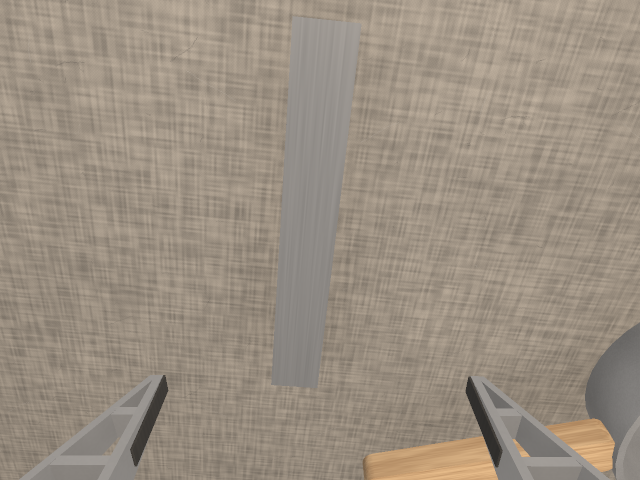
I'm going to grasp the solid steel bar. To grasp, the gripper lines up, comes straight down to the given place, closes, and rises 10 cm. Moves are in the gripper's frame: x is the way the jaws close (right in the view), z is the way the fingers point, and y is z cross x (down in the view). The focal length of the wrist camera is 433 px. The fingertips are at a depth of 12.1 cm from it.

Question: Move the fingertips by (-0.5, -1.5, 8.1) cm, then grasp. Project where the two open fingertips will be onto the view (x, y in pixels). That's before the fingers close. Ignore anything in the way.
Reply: (208, 219) and (403, 220)

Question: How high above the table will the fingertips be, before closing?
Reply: 1.0 cm

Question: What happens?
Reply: It's held firmly, and lifts cleanly.

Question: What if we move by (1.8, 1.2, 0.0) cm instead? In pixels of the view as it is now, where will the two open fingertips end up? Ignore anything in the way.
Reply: (235, 414) and (521, 415)

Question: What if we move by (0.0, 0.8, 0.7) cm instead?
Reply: (178, 383) and (455, 384)
